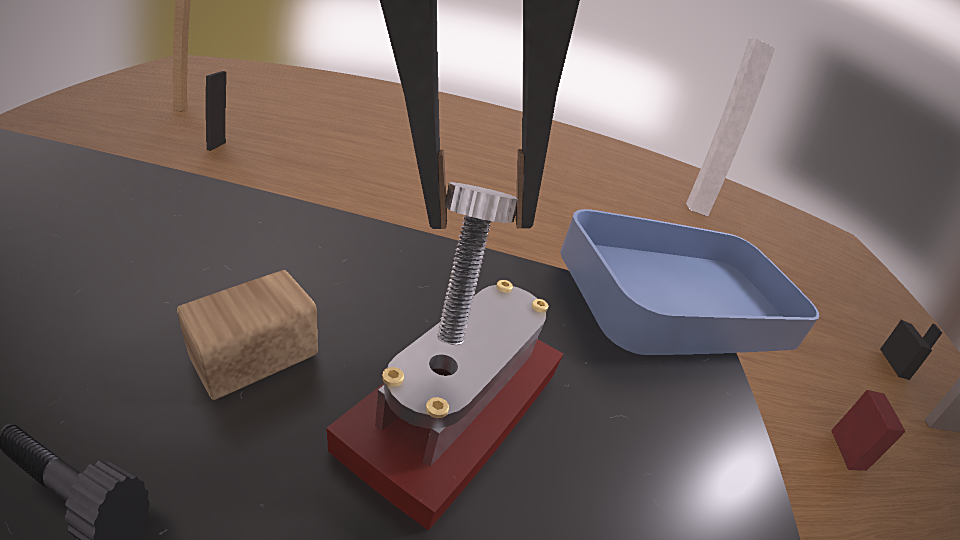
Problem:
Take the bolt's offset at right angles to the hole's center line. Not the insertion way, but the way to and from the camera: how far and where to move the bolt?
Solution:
2 mm farther from the camera
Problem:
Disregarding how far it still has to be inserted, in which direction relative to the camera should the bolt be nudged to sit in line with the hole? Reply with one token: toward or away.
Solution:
away
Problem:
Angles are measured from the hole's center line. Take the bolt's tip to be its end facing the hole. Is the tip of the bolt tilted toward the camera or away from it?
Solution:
toward
